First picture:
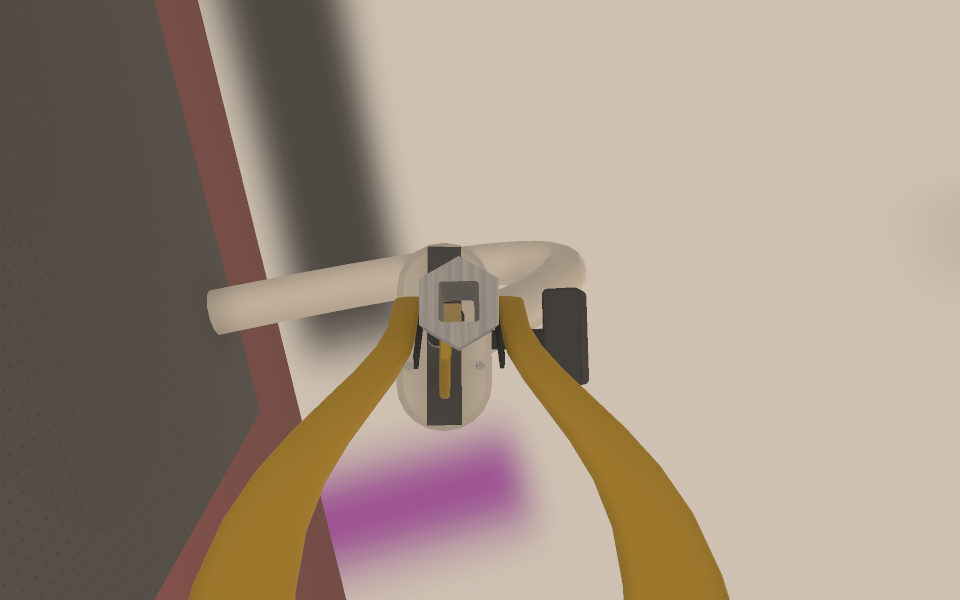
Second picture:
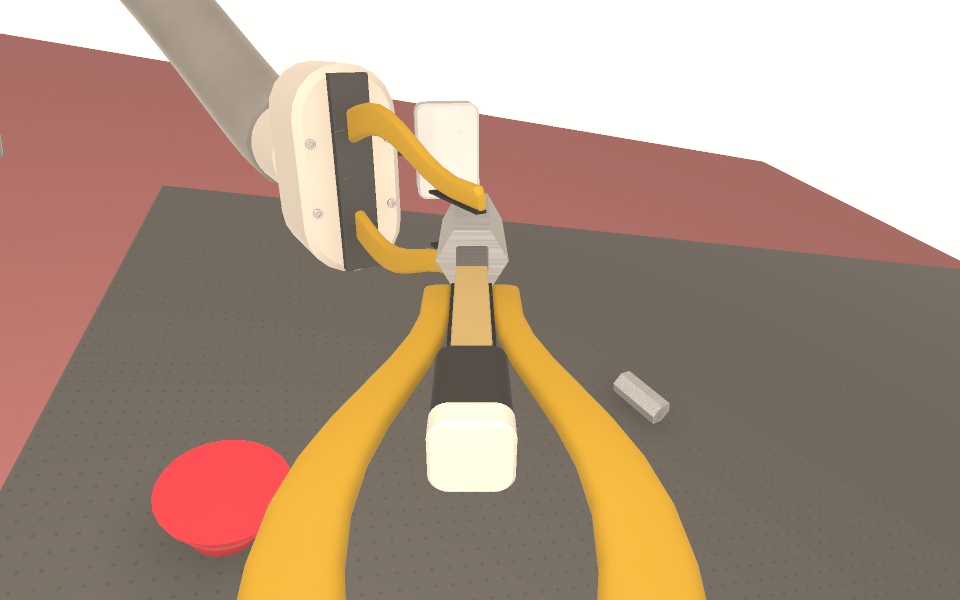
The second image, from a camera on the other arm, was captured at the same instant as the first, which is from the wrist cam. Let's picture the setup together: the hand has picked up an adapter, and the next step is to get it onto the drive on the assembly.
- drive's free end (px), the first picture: [446, 317]
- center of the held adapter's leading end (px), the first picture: [458, 315]
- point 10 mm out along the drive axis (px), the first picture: [447, 315]
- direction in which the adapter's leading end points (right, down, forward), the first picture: [-0.02, 0.13, 0.99]
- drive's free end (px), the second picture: [471, 280]
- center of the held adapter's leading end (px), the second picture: [472, 261]
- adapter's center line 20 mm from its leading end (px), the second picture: [472, 240]
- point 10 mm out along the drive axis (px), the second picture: [471, 267]
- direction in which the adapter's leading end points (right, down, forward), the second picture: [0.00, 0.40, -0.92]
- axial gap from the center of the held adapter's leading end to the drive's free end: 6 mm
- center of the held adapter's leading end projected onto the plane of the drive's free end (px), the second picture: [472, 268]
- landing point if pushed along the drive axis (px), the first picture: [458, 317]

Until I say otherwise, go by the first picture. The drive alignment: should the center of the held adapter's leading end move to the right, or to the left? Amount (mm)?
4 mm left

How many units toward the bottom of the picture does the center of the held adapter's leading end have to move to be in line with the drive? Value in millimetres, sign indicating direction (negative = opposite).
0

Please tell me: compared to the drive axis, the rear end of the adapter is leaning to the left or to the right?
left

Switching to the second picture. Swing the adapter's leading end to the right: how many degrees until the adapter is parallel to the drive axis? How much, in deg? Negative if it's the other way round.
0
